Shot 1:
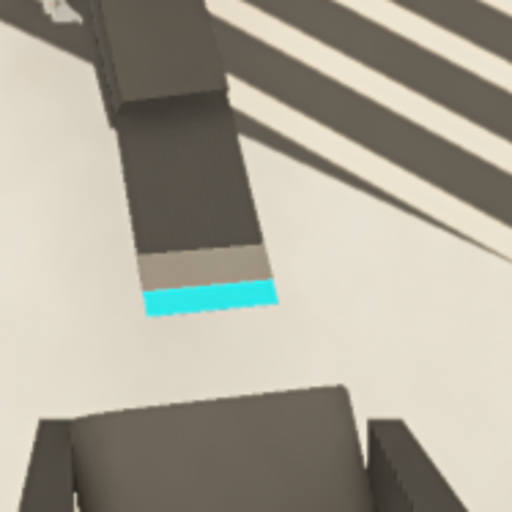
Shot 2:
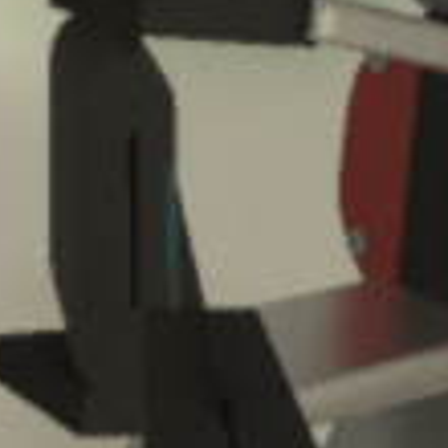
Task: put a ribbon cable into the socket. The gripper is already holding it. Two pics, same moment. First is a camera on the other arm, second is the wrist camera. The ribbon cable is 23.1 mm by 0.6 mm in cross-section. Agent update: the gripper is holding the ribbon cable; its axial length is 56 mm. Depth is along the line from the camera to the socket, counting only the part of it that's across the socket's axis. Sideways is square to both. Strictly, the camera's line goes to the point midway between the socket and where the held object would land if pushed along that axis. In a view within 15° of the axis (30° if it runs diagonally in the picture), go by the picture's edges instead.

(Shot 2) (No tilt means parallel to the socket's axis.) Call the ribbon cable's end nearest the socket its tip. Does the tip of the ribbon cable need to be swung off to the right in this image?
No.
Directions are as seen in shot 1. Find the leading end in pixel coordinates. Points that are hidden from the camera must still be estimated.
[214, 310]
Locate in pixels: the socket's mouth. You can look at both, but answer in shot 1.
[219, 400]
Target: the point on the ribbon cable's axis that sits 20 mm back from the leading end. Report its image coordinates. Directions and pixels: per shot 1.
[189, 193]
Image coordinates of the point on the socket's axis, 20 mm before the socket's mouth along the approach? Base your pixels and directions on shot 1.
[198, 270]
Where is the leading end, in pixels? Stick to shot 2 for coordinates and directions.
[172, 253]
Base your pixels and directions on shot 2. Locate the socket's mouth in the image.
[133, 220]
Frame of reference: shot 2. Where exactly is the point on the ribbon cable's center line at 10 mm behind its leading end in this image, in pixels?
[178, 288]
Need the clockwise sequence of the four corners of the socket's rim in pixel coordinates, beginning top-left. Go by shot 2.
[129, 133], [136, 133], [137, 308], [130, 308]
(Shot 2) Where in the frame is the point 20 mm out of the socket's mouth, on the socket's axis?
[161, 284]
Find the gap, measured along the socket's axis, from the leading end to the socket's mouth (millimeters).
13
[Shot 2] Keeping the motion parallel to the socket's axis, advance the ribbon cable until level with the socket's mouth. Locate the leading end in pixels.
[153, 214]
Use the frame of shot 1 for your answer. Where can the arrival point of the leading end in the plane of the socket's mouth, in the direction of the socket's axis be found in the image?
[228, 398]
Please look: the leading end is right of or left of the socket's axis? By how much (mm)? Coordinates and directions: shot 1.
2 mm right
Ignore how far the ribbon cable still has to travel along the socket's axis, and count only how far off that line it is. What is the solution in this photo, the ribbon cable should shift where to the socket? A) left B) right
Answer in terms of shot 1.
A
